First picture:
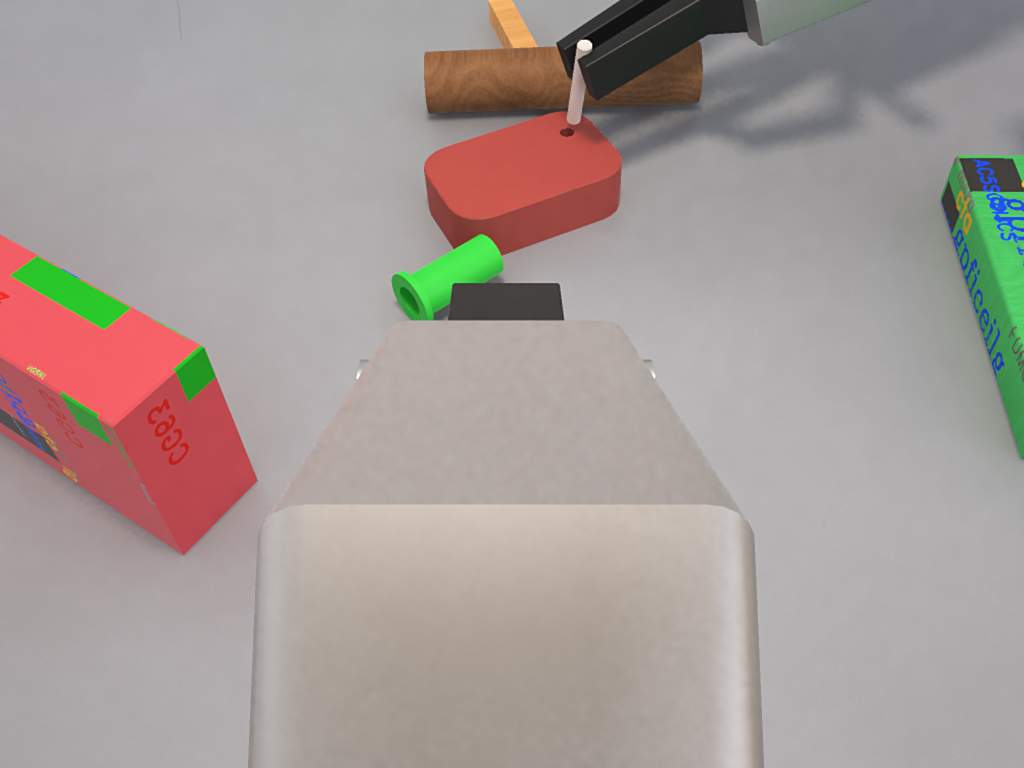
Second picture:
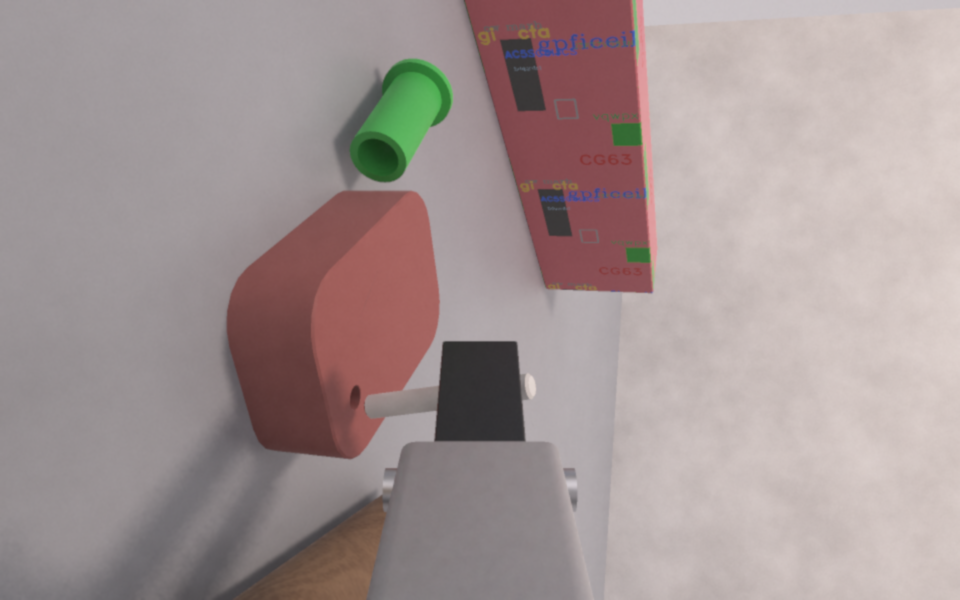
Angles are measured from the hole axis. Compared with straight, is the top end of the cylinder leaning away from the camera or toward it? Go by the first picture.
Toward
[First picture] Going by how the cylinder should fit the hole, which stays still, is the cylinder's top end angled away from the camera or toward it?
The top end is angled 11.9 degrees toward the camera.
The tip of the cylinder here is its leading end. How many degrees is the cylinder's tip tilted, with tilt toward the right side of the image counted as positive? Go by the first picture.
-5.6°
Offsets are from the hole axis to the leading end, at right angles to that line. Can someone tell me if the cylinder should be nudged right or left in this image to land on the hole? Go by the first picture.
It should be nudged left.
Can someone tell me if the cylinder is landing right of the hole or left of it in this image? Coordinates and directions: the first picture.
It's landing right of it.
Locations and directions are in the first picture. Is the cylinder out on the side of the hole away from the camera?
Yes
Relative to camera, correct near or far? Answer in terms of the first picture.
Near
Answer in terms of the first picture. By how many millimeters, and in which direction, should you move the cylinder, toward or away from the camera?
1 mm toward the camera
